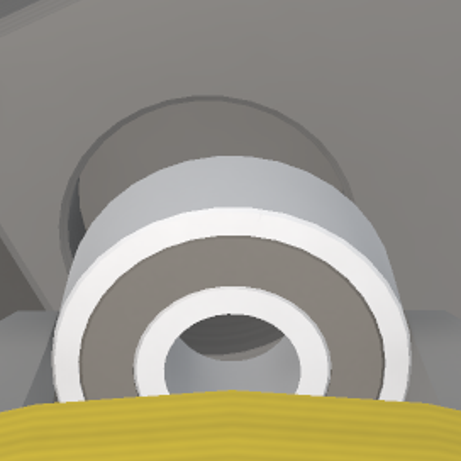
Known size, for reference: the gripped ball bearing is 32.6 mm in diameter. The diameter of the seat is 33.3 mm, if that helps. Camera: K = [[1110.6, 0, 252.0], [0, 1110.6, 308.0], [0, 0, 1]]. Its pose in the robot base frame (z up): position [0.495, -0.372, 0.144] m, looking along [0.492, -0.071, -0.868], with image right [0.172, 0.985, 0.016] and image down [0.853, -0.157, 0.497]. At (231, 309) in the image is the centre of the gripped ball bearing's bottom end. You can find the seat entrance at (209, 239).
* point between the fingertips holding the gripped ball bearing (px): (232, 325)
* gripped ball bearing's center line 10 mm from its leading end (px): (232, 363)
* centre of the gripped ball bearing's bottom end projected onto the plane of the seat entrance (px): (231, 217)
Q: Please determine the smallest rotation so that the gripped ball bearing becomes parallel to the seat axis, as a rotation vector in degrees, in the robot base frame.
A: [0, 0, 0]
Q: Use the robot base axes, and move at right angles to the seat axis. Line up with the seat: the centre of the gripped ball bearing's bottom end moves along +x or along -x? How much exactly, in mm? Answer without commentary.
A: 2 mm +x
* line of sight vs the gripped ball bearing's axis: 30 degrees
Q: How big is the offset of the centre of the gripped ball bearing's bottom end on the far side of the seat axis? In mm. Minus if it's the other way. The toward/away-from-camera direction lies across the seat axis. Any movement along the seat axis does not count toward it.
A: -3
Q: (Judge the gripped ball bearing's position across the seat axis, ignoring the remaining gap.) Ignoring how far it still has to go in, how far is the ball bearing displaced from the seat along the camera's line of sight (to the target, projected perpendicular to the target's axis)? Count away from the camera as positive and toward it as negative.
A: -3 mm
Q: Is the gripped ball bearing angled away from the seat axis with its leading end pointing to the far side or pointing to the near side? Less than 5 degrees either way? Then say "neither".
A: neither
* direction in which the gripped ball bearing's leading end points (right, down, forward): [-0.02, -0.50, 0.87]
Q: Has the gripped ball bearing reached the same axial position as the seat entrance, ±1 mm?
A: no
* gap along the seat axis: 21 mm
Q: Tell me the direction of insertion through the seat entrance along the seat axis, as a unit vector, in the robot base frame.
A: [0.00, 0.00, -1.00]
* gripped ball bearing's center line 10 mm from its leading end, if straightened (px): (231, 363)
